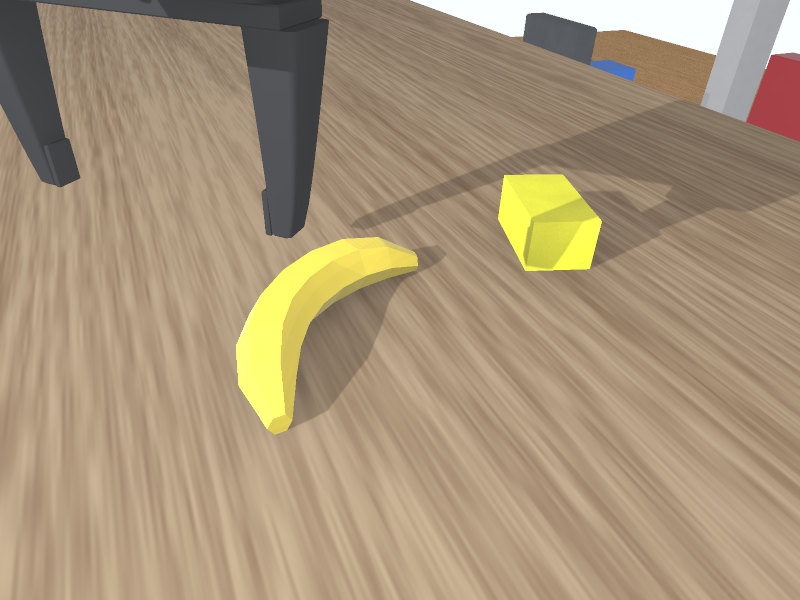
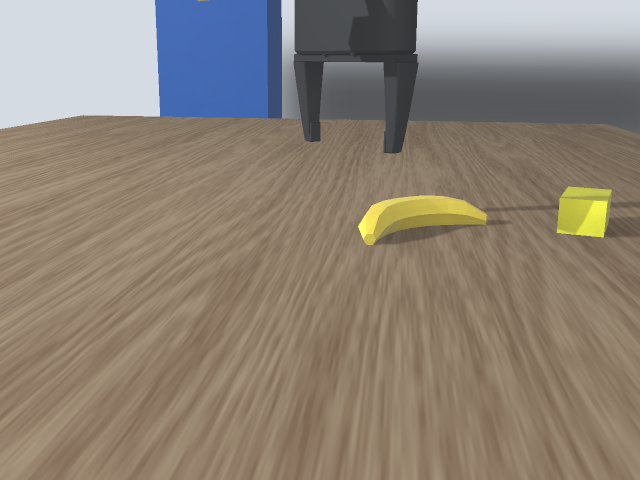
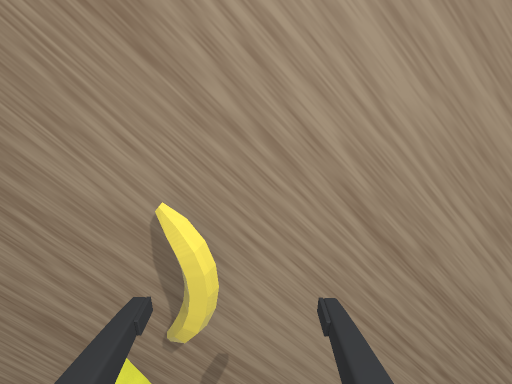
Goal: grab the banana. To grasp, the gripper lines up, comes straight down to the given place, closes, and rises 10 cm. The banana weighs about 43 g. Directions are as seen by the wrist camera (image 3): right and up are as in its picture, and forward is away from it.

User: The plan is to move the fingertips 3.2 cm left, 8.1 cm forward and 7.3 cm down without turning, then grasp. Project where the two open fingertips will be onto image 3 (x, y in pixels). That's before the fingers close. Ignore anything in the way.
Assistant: (153, 348) and (256, 349)

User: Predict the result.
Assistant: The fingers miss it, and close on air.

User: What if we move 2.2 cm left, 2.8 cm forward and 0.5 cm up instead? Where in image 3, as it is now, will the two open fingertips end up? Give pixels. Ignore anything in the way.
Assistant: (135, 275) and (272, 276)
